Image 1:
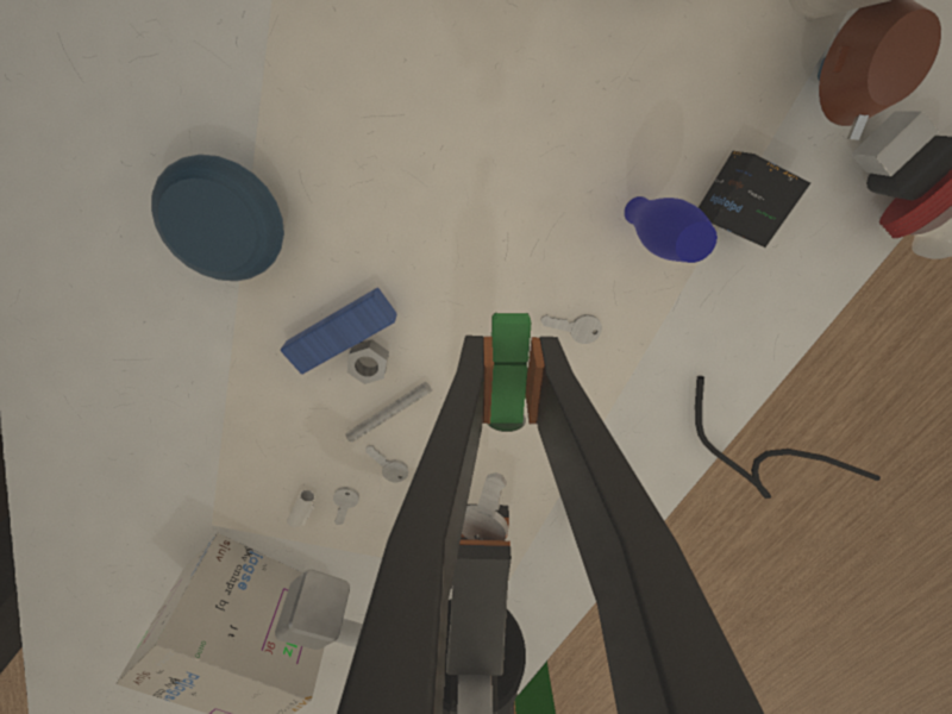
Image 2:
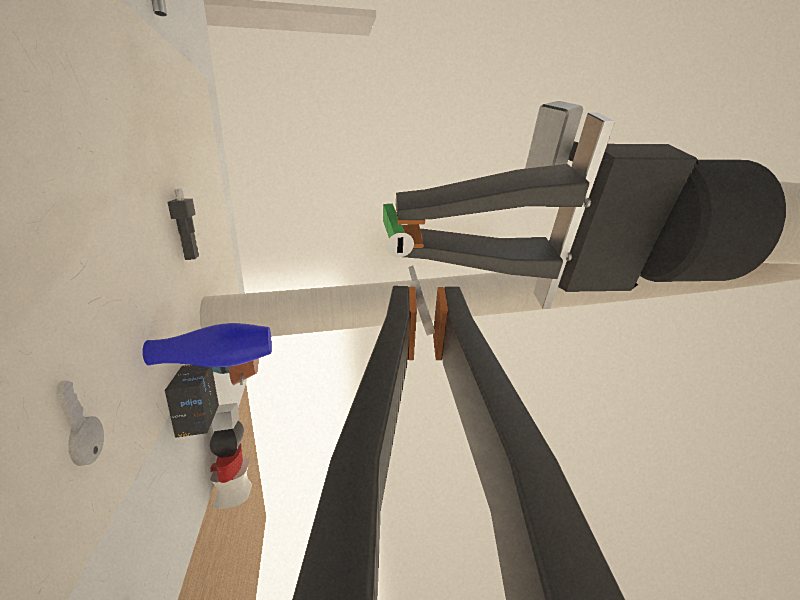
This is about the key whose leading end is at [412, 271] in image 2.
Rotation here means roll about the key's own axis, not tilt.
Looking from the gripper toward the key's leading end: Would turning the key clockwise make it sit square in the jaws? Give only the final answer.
Yes
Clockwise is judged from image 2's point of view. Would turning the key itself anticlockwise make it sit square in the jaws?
No
